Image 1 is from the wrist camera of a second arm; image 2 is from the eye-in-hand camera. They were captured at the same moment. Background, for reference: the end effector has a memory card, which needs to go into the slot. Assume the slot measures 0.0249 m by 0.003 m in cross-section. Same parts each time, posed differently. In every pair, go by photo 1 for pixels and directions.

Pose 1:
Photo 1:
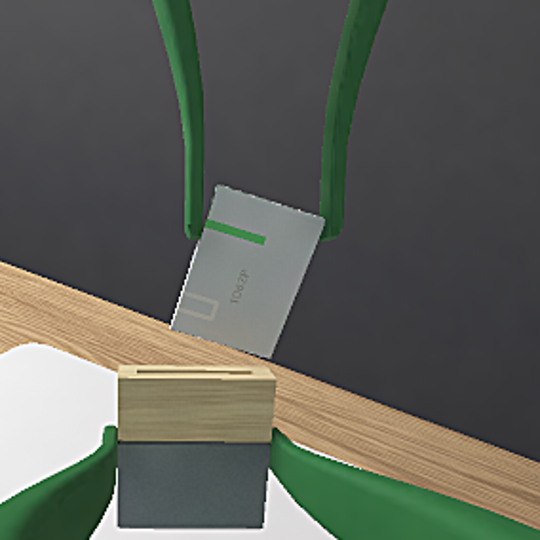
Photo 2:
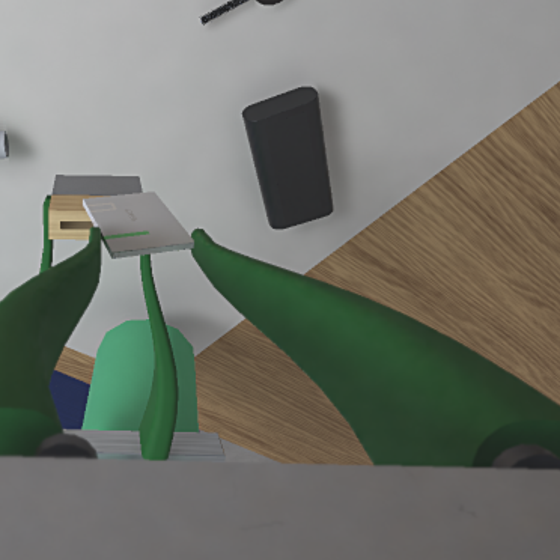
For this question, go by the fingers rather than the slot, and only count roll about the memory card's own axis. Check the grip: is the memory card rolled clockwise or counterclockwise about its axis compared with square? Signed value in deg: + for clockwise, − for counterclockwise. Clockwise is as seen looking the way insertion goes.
1
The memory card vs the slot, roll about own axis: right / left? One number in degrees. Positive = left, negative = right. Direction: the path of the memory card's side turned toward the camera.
0
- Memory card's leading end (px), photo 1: [220, 343]

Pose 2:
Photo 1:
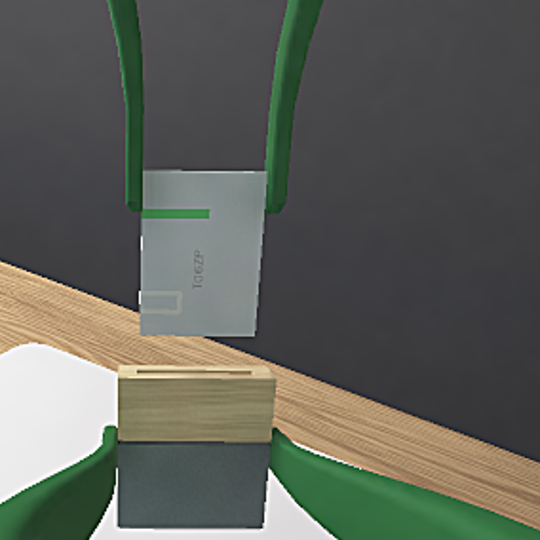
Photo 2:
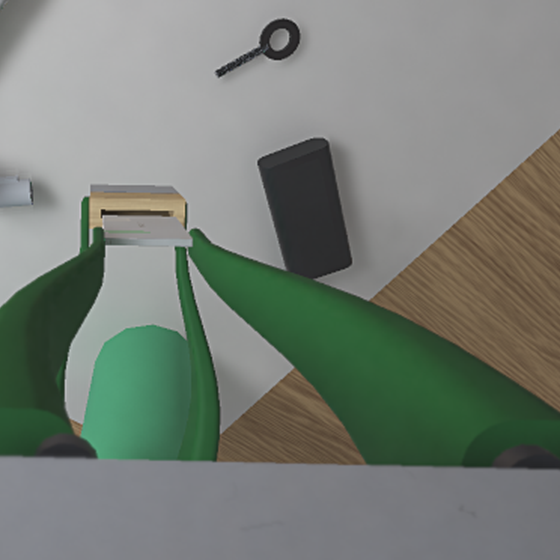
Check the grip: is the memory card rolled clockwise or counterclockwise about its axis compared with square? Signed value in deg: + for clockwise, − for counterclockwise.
0
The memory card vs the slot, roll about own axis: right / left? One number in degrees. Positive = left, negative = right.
0
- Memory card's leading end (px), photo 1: [196, 335]
